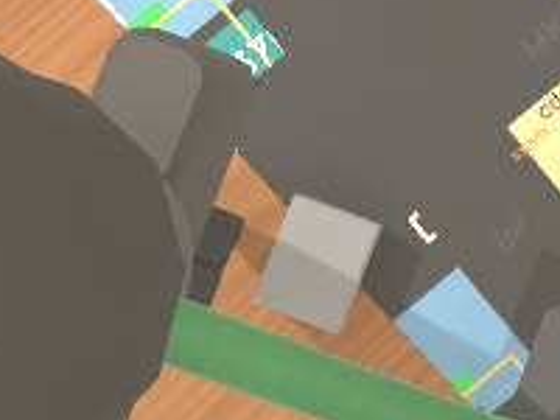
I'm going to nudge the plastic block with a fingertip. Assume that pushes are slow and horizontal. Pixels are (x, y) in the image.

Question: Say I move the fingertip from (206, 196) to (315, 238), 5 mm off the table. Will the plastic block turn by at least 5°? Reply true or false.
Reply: true
